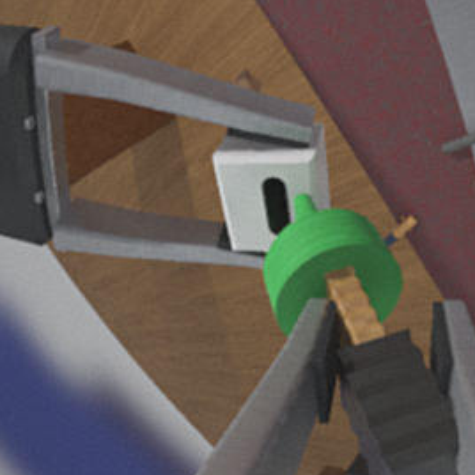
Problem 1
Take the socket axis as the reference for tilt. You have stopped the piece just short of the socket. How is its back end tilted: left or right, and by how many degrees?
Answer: Right, 23°
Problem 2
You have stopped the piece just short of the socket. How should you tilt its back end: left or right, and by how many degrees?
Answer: Left, 23°
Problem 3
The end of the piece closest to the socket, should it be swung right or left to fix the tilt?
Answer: It should be swung right.
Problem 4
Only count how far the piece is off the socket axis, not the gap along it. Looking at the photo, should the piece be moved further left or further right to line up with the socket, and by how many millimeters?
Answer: Further left, 10 mm
